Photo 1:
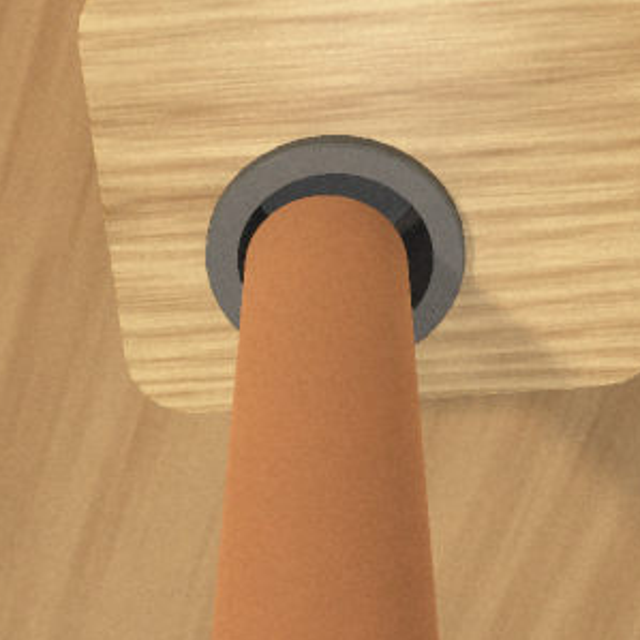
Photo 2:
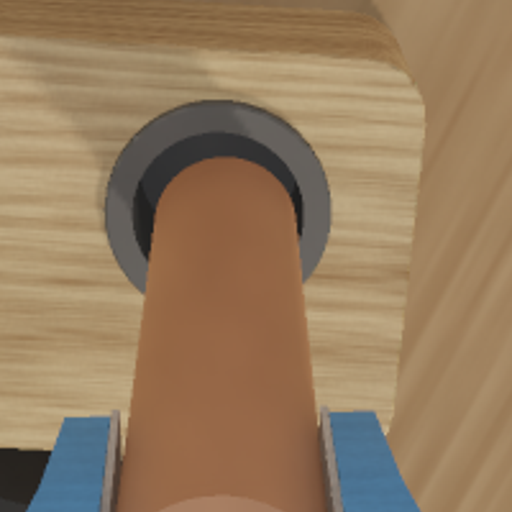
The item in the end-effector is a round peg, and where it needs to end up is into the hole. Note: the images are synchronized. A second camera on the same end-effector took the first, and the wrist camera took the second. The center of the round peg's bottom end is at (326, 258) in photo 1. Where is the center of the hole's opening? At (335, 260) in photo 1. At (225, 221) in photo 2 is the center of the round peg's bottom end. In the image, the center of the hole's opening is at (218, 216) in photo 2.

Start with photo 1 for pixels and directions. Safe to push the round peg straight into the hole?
Yes. It's lined up and straight, so push it straight in.
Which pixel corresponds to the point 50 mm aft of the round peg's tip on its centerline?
(325, 543)
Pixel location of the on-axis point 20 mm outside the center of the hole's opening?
(335, 358)
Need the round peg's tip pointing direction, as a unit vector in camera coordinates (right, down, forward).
[-0.01, -0.35, 0.94]
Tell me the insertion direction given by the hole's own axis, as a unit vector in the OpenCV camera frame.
[0.00, -0.36, 0.93]
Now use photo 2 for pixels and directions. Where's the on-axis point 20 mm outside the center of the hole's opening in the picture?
(217, 265)
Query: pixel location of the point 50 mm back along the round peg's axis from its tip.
(223, 365)
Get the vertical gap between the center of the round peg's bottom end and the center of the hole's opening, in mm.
0.2 mm
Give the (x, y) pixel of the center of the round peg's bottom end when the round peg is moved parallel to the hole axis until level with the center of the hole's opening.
(225, 220)
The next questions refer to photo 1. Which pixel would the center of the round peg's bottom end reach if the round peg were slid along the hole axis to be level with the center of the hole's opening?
(326, 257)
